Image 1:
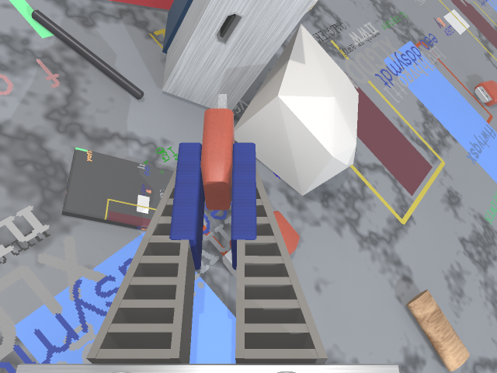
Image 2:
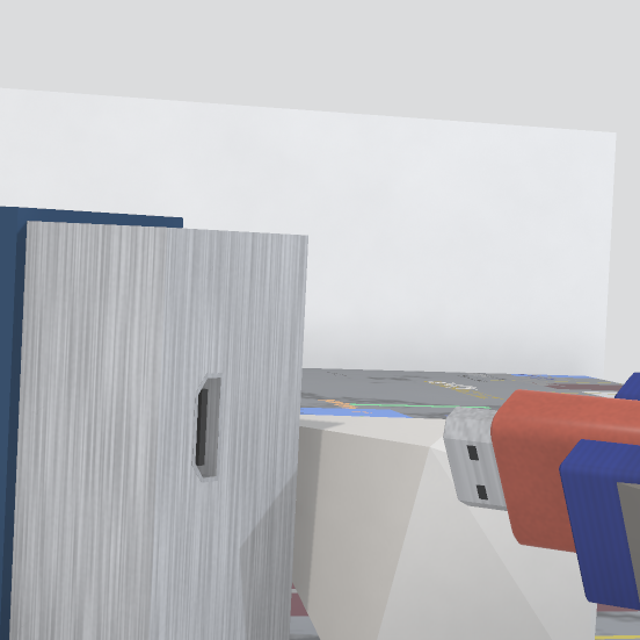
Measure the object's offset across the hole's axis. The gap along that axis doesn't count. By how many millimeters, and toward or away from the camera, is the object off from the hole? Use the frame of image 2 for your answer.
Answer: 1.4 mm toward the camera.
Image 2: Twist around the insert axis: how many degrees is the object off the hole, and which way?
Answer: 28.5°, counterclockwise
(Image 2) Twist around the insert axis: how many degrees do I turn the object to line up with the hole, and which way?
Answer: 28.5°, clockwise
